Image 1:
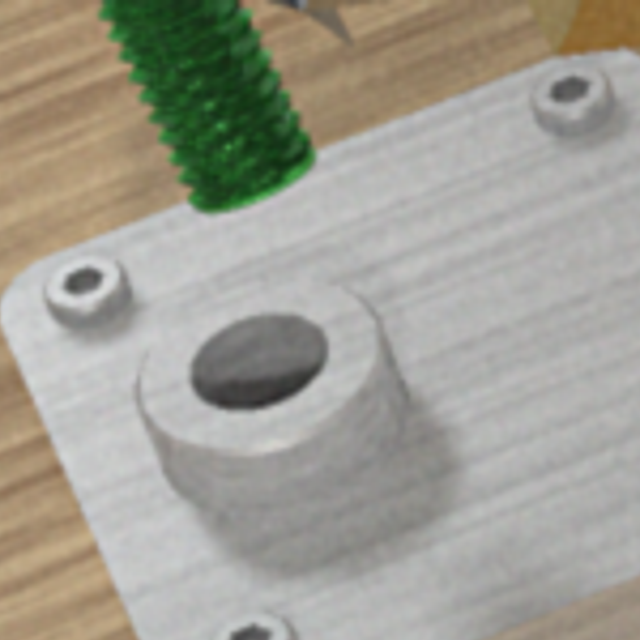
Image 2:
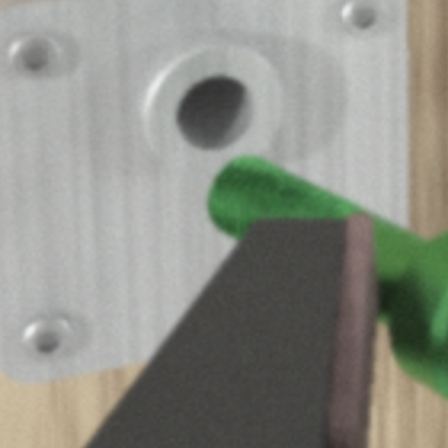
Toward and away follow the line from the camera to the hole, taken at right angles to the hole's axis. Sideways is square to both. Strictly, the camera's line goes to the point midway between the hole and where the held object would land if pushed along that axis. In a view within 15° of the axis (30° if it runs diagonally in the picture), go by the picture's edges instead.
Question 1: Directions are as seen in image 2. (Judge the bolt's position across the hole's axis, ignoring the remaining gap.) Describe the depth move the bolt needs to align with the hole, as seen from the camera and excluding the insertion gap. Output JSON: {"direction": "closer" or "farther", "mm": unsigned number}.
{"direction": "closer", "mm": 3.4}
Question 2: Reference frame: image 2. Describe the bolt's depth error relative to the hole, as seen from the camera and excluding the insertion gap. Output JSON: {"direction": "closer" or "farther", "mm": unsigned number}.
{"direction": "farther", "mm": 3.4}
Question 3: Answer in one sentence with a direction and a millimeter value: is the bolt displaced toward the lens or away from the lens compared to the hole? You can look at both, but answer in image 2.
It is displaced 3.4 mm away from the lens.
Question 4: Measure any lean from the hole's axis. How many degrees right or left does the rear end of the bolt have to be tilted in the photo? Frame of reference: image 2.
22° left.
